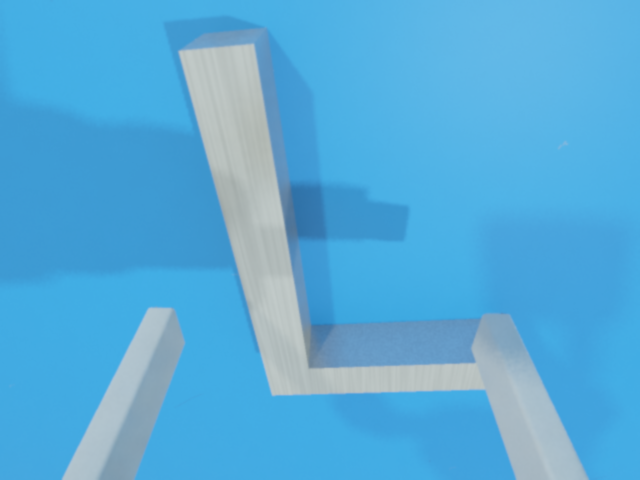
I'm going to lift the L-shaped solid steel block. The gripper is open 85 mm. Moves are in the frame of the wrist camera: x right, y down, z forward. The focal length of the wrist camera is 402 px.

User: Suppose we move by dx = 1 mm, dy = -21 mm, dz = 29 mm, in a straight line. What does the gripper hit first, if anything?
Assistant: Nothing
